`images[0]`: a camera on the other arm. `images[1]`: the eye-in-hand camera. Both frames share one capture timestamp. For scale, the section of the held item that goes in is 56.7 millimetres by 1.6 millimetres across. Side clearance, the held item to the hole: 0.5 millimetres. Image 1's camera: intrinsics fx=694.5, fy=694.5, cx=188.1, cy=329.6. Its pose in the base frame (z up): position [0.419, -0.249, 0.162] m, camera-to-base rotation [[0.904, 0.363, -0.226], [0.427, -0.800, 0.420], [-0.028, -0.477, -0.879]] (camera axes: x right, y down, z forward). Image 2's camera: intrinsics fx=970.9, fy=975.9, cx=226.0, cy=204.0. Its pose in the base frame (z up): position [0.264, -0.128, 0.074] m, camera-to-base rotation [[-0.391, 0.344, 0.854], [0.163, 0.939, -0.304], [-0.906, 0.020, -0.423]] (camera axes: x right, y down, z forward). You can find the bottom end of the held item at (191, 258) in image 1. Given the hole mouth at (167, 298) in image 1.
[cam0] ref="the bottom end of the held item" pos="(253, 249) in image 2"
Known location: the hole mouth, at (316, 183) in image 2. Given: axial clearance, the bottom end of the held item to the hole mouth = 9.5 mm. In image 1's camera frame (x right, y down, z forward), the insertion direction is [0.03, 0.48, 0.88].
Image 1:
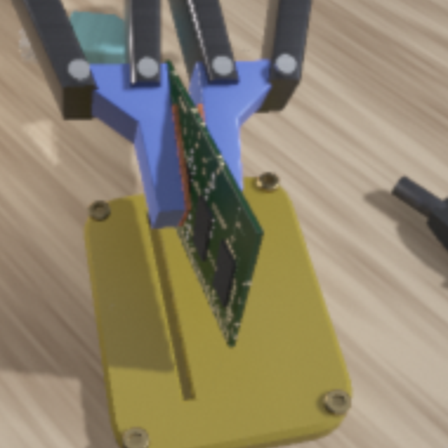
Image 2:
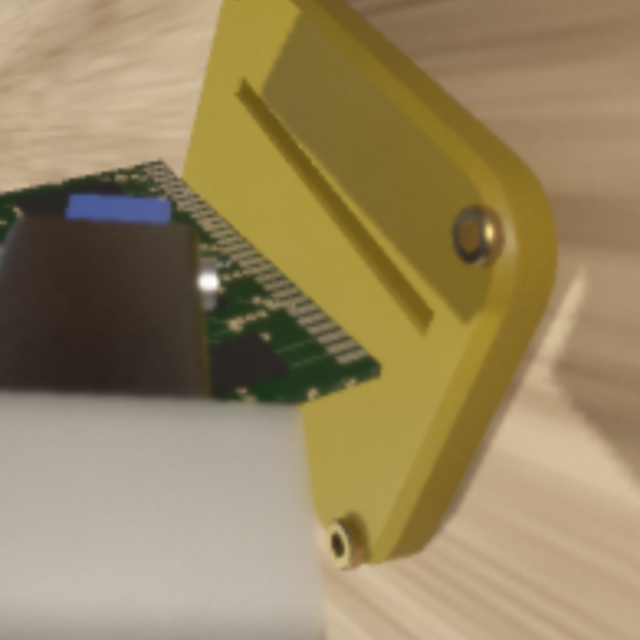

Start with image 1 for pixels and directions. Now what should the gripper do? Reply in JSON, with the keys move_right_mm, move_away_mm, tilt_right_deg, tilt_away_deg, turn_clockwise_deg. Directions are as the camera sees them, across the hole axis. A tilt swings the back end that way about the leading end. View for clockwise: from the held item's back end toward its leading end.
{"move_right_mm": -6.7, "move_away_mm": -5.3, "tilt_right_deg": -8, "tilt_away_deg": -8, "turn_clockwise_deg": 8}

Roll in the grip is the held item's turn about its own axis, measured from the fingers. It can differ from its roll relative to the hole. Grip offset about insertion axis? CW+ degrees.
-8.1°

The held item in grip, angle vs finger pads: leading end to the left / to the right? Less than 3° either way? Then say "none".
none
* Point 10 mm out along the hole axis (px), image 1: (165, 277)
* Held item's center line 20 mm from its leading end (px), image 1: (199, 199)
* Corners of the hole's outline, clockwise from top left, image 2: (239, 76), (430, 313), (423, 331), (235, 91)
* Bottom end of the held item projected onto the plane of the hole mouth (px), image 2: (316, 247)
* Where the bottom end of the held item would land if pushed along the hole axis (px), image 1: (192, 279)

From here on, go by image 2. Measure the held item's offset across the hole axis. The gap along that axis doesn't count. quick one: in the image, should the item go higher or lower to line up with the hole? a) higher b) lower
a
